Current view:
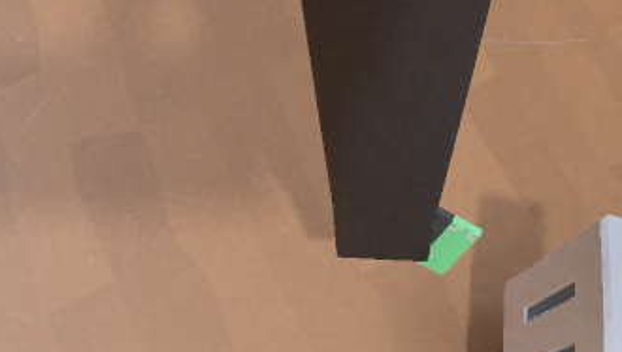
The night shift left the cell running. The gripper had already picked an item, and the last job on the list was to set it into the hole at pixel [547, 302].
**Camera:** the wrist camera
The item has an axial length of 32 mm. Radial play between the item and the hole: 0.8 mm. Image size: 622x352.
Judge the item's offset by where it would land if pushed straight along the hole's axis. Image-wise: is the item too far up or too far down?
Too far up

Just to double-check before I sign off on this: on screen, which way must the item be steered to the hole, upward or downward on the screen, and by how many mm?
Downward, 8 mm

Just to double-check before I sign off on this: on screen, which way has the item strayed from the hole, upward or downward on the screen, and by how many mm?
Upward, 8 mm

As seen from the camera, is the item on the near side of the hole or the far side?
far

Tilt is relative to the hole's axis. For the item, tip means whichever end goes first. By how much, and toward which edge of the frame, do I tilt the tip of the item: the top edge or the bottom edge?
17.1° toward the top edge

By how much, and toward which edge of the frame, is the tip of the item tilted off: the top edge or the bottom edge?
17.1° toward the bottom edge

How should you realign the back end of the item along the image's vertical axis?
Tilt it down

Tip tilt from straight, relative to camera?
7.8° toward the camera.

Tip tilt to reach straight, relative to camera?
7.8° away from the camera.

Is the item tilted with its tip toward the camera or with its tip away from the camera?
It's tilted 7.8° with its tip toward the camera.
